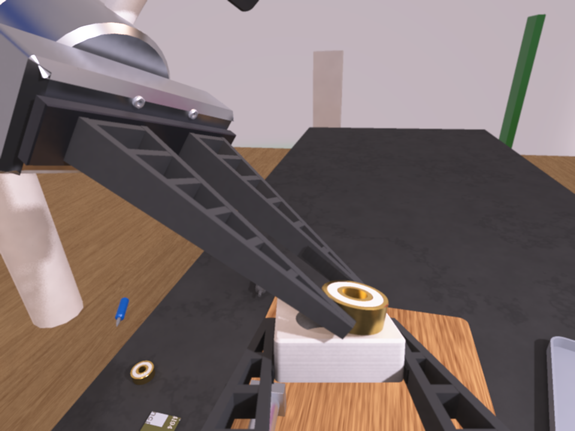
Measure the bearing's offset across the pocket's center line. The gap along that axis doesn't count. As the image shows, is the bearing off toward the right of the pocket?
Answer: Yes

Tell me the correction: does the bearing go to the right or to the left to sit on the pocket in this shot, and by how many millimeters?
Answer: To the left, 8.5 millimeters

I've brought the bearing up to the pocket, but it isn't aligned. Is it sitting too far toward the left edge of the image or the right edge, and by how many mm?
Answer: The right edge, 8.5 mm

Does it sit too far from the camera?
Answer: No.

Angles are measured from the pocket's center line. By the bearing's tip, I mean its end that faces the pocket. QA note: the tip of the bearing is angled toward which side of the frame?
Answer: Left

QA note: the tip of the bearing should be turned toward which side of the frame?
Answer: Right

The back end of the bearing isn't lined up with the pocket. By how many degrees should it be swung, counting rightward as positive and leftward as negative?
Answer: -8°

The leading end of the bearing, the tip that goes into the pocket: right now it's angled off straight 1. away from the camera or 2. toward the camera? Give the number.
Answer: 1

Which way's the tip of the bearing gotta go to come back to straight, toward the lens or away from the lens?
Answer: Toward
